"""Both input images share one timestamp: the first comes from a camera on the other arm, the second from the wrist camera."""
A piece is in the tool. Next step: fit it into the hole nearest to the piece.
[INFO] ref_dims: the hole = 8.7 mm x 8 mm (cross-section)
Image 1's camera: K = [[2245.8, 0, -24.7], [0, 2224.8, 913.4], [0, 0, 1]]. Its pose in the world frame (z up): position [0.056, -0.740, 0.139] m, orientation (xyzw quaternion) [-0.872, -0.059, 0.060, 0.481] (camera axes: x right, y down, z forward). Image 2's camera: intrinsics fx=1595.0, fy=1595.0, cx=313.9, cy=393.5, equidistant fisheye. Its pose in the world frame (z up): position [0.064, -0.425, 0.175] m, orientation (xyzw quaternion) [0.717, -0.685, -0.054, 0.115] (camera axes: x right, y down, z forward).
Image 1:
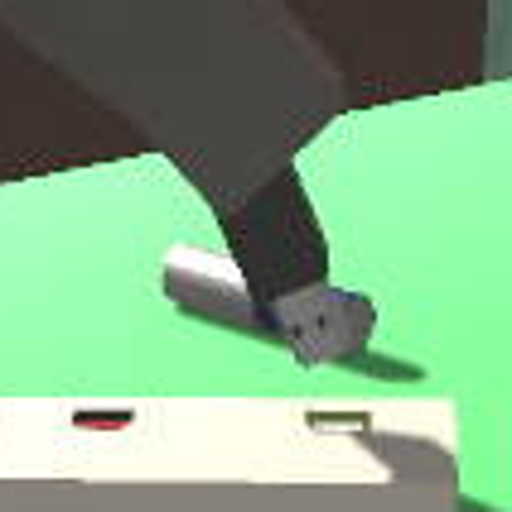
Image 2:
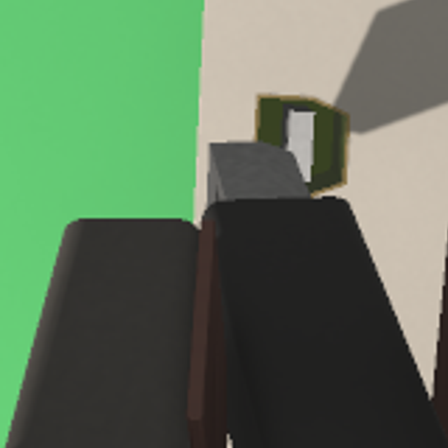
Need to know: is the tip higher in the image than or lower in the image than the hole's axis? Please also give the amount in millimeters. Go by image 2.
2.1 mm lower
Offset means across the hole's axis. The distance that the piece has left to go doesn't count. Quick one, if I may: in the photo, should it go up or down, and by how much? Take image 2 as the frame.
Up, 2.1 mm
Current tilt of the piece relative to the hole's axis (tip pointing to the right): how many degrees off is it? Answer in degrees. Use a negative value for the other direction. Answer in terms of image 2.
-6.8
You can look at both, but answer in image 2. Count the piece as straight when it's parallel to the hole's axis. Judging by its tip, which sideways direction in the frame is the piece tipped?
Left
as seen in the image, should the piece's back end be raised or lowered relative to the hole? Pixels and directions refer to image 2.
it should be raised.
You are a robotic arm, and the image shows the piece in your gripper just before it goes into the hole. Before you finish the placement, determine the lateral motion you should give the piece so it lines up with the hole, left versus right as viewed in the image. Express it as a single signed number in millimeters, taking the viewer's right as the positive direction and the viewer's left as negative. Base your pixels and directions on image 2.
+5.1 mm
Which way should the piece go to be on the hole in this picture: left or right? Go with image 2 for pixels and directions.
right
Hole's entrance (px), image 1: (338, 421)
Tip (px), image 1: (323, 350)
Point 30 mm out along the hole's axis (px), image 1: (346, 203)
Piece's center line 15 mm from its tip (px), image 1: (283, 256)
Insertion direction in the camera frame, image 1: [0.05, 0.85, 0.53]
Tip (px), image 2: (249, 181)
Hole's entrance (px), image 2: (301, 147)
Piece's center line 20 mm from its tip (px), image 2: (291, 311)
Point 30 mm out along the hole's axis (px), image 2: (331, 183)
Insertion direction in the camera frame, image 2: [-0.08, -0.24, 0.97]
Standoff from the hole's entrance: 8.5 mm
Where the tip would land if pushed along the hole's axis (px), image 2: (245, 171)
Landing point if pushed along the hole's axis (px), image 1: (321, 409)
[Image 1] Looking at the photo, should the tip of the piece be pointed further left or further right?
It should be pointed further left.
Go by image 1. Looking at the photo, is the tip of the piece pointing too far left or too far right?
It's pointing too far right.
